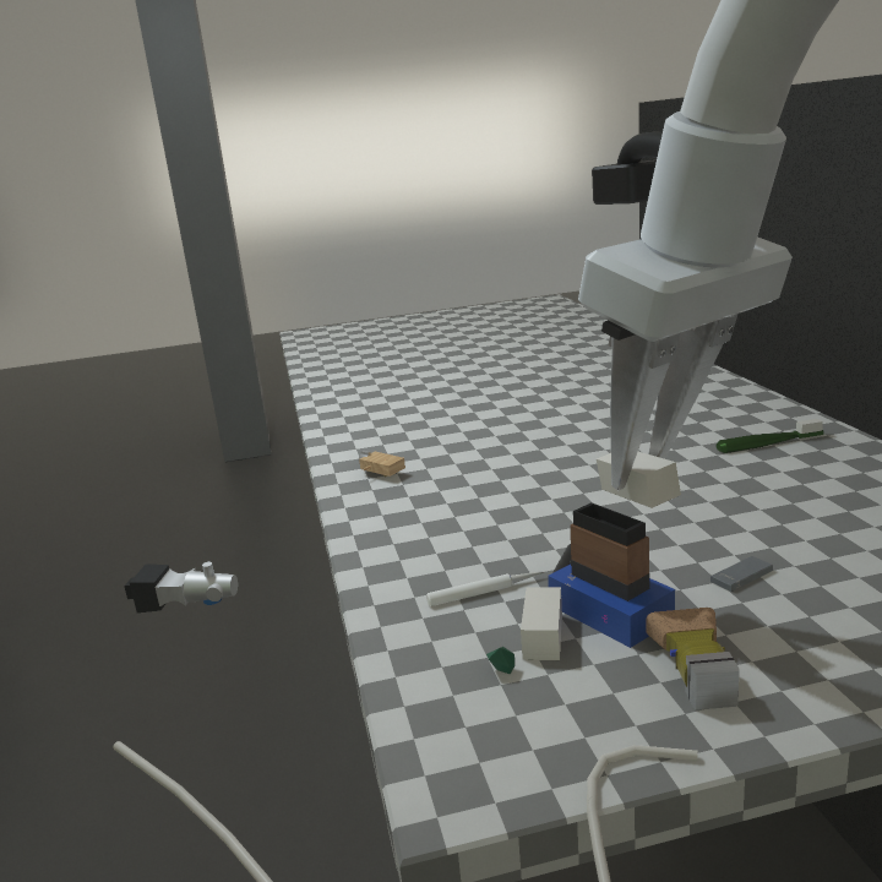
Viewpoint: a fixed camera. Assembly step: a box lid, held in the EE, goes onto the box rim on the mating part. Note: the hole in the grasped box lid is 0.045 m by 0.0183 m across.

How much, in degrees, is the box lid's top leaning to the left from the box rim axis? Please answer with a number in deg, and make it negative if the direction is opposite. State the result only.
9

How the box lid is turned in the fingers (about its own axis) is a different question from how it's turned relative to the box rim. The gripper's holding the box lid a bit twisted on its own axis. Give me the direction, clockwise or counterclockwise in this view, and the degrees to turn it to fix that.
Counterclockwise, 12°

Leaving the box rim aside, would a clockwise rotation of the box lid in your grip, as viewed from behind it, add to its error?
Yes

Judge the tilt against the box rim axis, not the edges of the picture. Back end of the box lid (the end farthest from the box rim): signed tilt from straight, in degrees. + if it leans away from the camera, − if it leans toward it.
2°

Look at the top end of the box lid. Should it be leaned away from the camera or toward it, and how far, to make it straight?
Toward the camera, 2 degrees

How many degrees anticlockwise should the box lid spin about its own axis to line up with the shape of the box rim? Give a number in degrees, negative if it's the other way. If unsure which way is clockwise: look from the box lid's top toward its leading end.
12

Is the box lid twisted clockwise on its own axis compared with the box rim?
yes

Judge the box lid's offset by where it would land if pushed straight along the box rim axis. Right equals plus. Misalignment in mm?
19.4 mm

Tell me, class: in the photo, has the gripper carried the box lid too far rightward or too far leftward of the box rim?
It has carried it too far rightward.
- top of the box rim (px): (608, 516)
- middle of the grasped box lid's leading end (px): (640, 492)
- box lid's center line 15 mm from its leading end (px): (636, 469)
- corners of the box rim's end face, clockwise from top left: (572, 511), (591, 502), (645, 522), (626, 532)
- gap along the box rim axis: 15.0 mm
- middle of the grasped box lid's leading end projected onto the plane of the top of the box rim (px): (640, 514)
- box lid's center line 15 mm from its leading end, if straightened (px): (640, 469)
